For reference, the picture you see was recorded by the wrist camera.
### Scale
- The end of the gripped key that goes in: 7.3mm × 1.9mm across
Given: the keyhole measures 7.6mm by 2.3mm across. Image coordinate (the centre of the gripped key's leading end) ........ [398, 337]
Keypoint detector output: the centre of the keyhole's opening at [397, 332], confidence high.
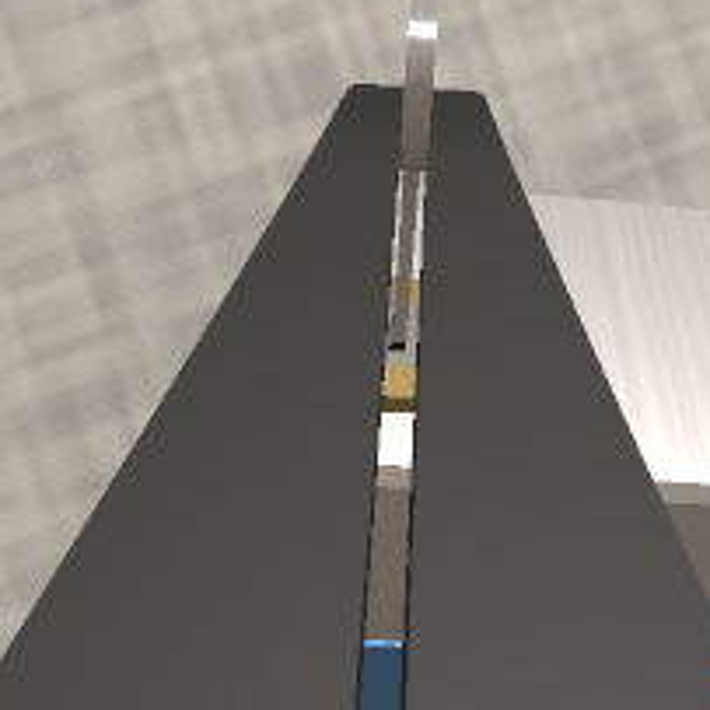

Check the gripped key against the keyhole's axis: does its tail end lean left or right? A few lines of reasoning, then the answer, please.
Tip at [398, 337]
30 mm back along its center line: [412, 159]
If it were straight, that would be at [421, 155]
The difference has a component of 8.9 px left
At about 8.37 px/mm, that's 8.9 / 8.37 = 1.1 mm
Its tail end leans asin(1.1 / 30) = 2° that way, so its tip points right
Answer: left

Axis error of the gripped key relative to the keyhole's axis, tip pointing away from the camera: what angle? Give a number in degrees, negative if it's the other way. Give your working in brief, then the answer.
If it were straight, the gripped key would be seen about 46° from end-on
It's seen about 44° from end-on
Its tail end leans 46 - 44 = 2° closer to the camera, so its tip points farther from the camera
Answer: 2

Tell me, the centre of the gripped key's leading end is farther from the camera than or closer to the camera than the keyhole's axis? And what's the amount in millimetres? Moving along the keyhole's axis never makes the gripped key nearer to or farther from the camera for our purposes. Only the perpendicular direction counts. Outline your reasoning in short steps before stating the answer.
Tip at [398, 337], keyhole at [397, 332]
Gap along the axis ≈ 7.0 mm
Pushed straight in, it lands at [394, 374]
Its miss has a component of 41.5 px closer to the camera
Scale that way ≈ 5.06 px/mm
Offset = 41.5 / 5.06 = 8.2 mm
Answer: closer, 8.2 mm

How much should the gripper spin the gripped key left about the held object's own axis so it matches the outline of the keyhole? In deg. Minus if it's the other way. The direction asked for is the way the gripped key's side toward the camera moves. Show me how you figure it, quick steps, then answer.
Across its tip, its midline runs from [391, 337] to [406, 337]
Matched to the keyhole, that would run from [391, 337] to [406, 337]
So it's rolled about 0°
Answer: 0
